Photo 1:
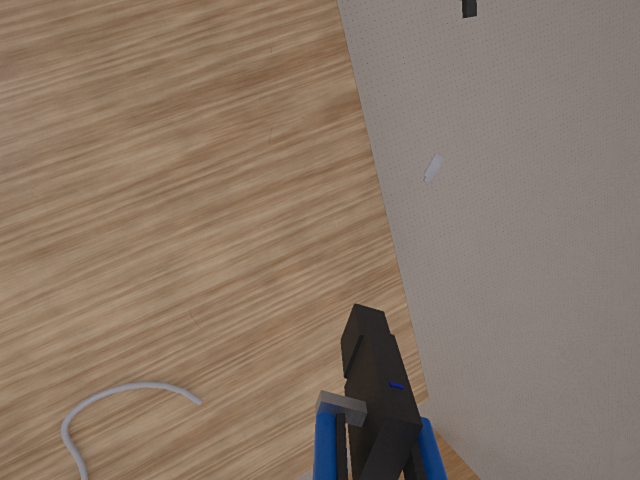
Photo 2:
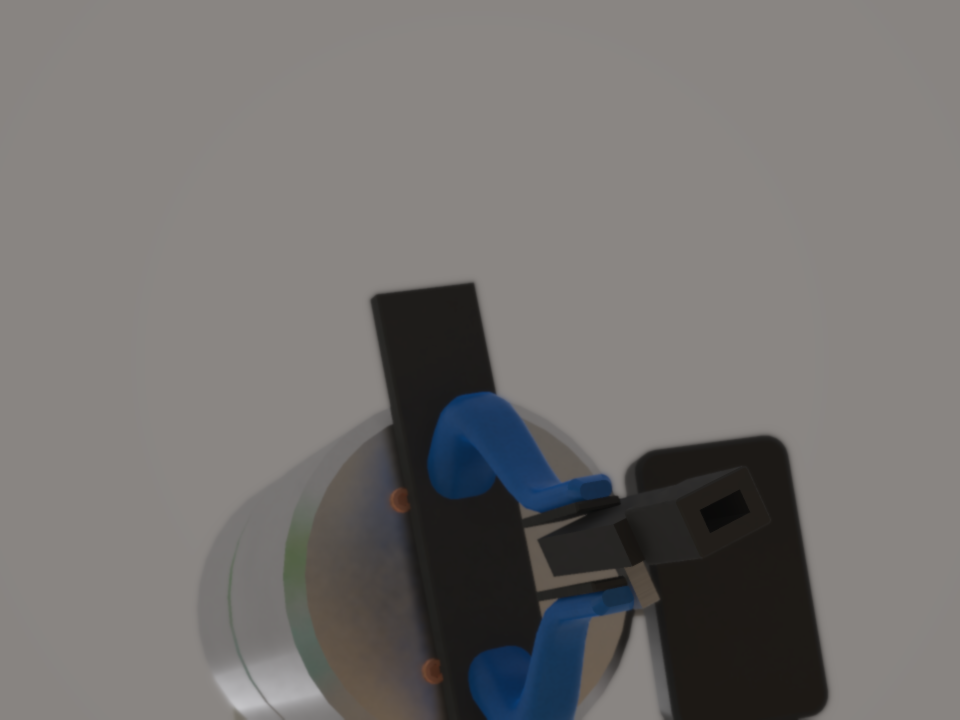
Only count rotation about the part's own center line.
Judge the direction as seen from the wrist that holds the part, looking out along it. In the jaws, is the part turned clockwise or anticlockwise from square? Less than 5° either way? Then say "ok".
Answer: clockwise
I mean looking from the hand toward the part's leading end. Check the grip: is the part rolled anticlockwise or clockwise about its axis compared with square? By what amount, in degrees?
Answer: clockwise, 15°
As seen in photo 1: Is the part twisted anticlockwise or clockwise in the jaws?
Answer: clockwise
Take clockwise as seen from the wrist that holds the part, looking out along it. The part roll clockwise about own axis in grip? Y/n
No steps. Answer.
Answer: yes
